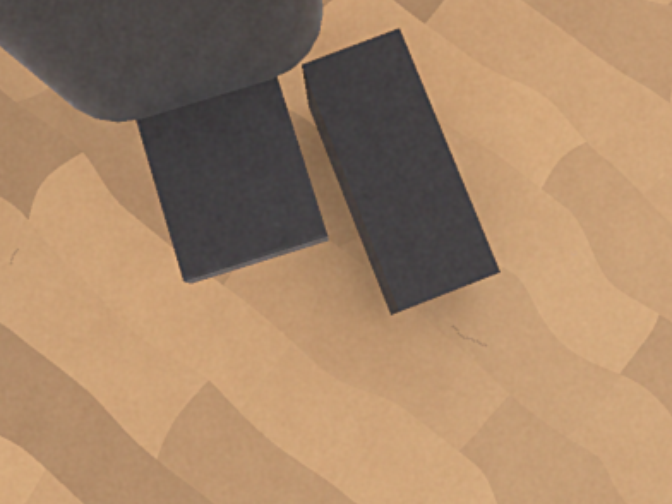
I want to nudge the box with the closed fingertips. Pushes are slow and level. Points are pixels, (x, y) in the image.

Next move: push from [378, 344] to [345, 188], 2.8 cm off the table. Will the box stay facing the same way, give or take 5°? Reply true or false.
true
